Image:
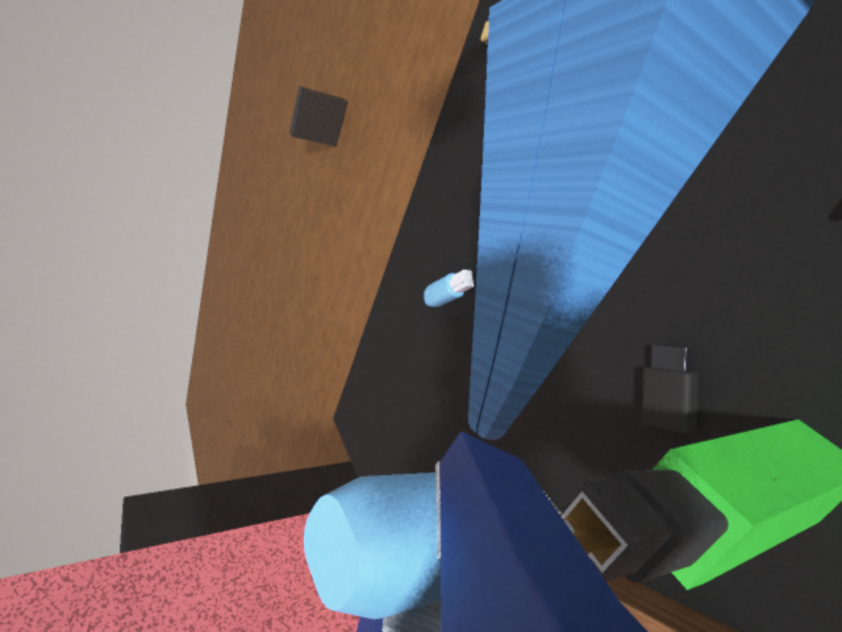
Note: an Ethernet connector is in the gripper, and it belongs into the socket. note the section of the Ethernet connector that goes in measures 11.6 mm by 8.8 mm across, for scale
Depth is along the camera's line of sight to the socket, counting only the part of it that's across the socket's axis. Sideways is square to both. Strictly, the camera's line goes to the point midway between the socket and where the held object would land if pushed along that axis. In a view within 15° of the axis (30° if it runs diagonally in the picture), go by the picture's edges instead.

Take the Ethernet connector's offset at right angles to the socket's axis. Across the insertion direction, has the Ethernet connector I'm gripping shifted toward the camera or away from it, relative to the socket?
It has shifted toward the camera.

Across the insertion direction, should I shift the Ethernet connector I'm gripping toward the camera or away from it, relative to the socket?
I should shift it away from the camera.

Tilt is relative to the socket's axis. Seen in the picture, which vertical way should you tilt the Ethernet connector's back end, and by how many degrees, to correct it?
Up, 1.7°

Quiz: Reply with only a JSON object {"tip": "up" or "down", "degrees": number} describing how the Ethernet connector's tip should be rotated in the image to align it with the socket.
{"tip": "down", "degrees": 1.7}

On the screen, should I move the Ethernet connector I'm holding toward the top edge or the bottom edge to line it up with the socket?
bottom

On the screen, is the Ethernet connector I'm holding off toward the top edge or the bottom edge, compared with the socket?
top

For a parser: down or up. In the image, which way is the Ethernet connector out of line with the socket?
up
